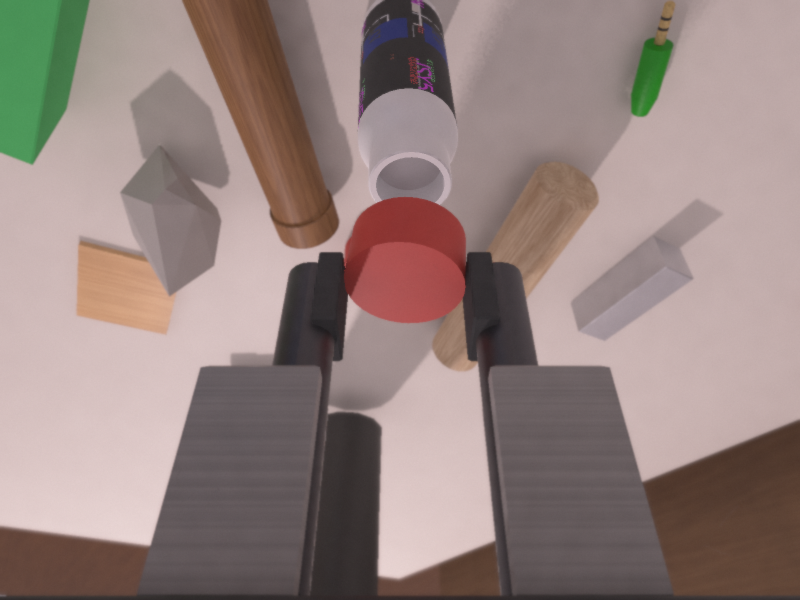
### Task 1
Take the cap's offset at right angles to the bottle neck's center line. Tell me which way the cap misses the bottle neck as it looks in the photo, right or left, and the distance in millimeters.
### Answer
Left, 1.0 millimeters

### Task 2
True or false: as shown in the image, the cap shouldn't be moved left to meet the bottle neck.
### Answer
True

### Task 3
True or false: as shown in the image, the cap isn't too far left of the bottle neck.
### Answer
False

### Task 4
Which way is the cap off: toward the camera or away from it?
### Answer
Toward the camera, 1.1 mm.

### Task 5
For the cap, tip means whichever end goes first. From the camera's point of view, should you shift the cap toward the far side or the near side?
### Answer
The far side

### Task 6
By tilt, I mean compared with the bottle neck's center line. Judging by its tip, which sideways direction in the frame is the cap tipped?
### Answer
Right
